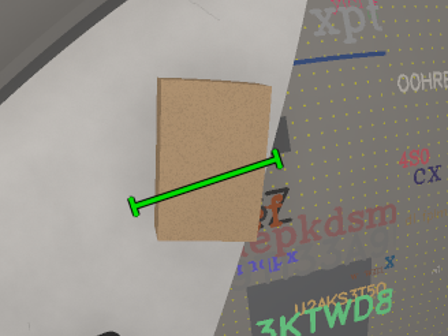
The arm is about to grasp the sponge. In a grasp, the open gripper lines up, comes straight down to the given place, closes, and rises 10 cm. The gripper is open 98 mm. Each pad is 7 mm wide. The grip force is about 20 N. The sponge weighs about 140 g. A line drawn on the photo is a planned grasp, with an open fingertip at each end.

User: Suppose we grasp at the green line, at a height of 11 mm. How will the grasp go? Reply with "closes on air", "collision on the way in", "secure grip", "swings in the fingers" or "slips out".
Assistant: secure grip
